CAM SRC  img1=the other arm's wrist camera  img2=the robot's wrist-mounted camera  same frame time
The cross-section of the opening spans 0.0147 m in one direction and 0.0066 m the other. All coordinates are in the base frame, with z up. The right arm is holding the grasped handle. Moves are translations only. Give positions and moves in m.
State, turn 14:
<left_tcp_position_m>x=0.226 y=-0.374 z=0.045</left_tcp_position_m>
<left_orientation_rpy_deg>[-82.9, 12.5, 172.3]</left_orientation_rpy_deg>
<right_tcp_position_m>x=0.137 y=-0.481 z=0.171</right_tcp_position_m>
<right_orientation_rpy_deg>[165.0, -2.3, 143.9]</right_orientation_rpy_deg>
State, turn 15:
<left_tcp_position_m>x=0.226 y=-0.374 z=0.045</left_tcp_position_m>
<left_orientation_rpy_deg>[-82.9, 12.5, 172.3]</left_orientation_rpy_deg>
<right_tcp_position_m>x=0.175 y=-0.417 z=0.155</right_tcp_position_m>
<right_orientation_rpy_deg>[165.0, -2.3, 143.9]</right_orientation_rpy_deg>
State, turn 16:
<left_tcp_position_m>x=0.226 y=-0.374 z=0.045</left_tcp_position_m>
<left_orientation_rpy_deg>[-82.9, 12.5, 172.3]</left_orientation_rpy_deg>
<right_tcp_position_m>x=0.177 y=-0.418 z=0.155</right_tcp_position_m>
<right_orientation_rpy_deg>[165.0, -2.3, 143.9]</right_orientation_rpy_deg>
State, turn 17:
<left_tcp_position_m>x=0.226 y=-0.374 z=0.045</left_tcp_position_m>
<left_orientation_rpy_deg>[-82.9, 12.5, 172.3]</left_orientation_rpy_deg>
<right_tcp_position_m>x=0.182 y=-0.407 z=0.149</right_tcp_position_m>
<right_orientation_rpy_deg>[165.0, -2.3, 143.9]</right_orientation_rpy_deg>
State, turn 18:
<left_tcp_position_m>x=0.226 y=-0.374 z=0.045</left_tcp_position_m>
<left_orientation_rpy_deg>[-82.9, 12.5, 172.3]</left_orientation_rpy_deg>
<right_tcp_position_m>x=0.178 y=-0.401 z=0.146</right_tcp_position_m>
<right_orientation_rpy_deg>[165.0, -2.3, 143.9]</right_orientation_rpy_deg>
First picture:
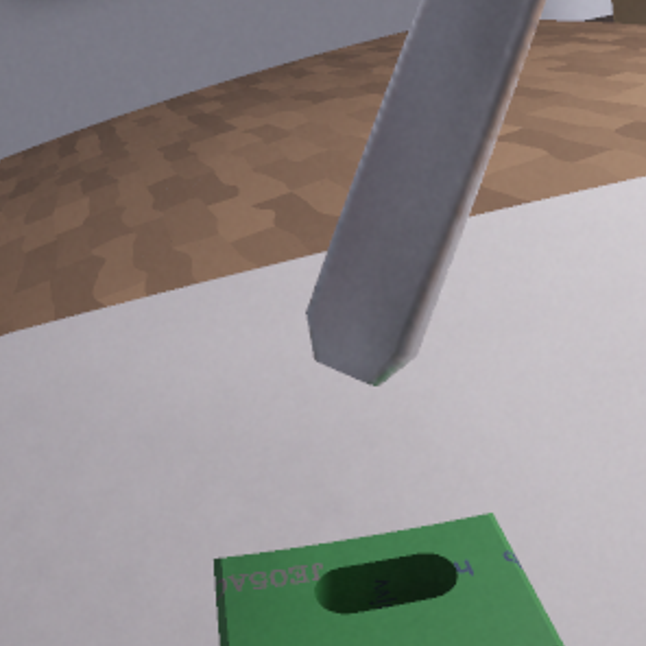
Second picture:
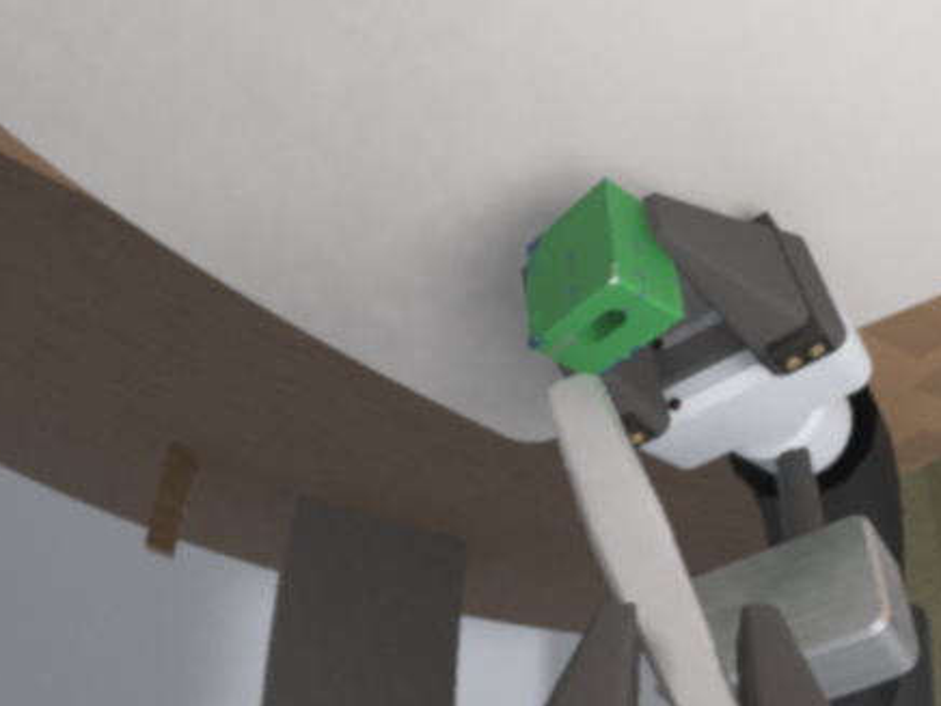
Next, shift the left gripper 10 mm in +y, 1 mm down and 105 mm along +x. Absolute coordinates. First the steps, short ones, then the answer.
Now at x=0.226 y=-0.374 z=0.045
Move by x=0.105 y=0.010 z=-0.001
x: 0.226 + 0.105 = 0.331
y: -0.374 + 0.010 = -0.364
z: 0.045 - 0.001 = 0.044
Final answer: x=0.331 y=-0.364 z=0.044
